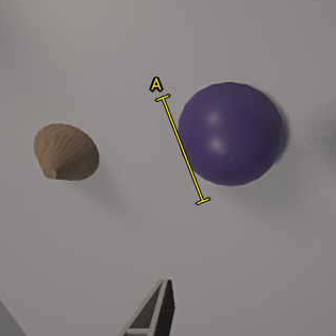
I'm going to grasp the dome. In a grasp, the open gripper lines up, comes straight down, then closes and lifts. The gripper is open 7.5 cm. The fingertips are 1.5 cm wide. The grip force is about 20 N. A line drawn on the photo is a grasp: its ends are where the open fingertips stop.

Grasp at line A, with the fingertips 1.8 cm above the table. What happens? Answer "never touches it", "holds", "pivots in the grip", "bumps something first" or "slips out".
slips out
